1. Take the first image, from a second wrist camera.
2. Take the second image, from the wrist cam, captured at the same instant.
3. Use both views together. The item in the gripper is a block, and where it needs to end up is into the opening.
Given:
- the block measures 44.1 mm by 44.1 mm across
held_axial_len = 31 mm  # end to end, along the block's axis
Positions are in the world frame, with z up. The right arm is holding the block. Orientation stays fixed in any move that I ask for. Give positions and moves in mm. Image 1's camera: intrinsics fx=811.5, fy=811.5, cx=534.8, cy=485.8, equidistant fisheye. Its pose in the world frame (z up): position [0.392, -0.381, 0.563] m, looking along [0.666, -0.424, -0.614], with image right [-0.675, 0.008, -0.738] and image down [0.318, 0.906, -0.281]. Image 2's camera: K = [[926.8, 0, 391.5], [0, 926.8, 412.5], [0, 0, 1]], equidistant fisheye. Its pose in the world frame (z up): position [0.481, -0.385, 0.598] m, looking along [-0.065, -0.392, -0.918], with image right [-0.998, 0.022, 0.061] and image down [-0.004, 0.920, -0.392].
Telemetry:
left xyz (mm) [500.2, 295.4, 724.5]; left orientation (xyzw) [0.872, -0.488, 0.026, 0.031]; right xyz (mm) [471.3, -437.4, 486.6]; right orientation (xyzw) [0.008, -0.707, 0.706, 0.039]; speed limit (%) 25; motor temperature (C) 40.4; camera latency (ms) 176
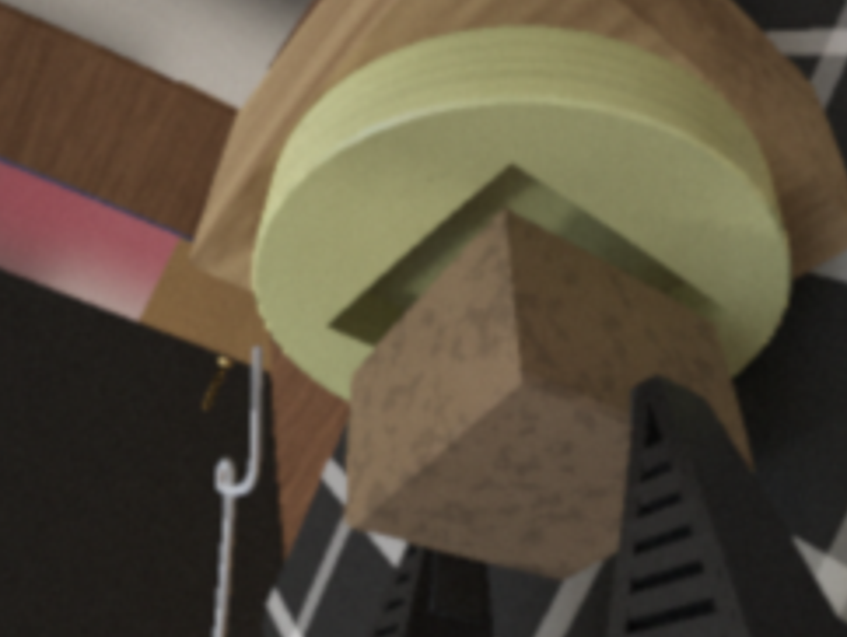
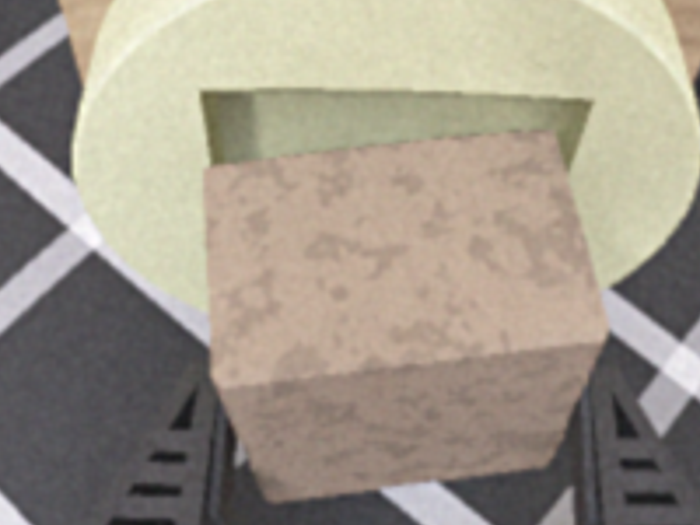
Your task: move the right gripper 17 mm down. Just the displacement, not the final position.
[0.0, 0.0, -17.0]
